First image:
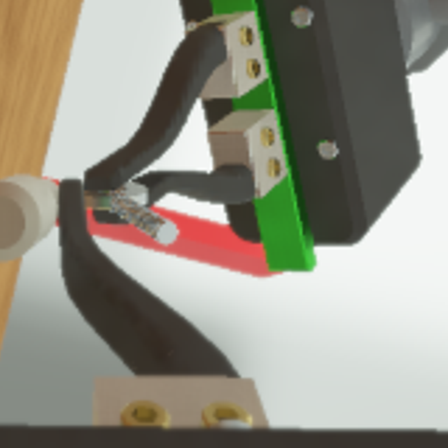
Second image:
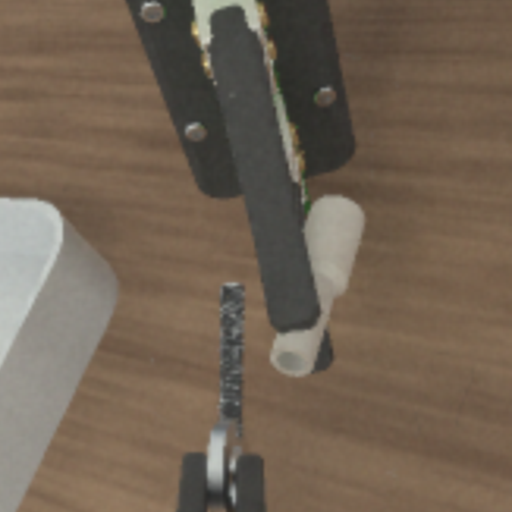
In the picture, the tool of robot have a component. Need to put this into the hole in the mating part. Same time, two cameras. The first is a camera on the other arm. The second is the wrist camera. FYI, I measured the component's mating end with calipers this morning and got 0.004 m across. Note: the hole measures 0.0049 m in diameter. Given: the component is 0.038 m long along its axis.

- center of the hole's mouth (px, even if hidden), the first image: (41, 200)
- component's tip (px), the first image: (167, 233)
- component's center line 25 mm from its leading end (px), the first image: (111, 198)
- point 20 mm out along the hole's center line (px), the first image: (57, 192)
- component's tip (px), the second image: (233, 286)
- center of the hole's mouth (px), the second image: (291, 361)
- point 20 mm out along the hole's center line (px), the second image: (260, 458)
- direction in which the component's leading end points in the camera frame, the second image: [0.02, -0.97, 0.26]
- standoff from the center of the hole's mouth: 3 mm
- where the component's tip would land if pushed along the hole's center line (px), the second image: (239, 270)
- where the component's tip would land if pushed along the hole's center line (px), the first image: (166, 235)

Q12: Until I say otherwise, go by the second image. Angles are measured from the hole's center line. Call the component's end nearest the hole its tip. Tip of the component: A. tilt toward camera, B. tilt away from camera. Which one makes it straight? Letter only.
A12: B

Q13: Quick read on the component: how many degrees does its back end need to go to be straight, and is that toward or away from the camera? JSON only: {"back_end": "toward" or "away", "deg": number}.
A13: {"back_end": "toward", "deg": 21}

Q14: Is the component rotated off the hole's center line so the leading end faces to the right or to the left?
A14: left

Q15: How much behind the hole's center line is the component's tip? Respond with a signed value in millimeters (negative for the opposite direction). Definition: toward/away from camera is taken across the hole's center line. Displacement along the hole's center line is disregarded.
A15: -17

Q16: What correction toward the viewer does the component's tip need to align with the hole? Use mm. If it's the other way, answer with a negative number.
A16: -17

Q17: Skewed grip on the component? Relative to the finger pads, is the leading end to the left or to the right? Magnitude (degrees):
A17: 0 degrees

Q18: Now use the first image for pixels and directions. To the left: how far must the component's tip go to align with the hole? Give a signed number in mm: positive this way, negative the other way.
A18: 21
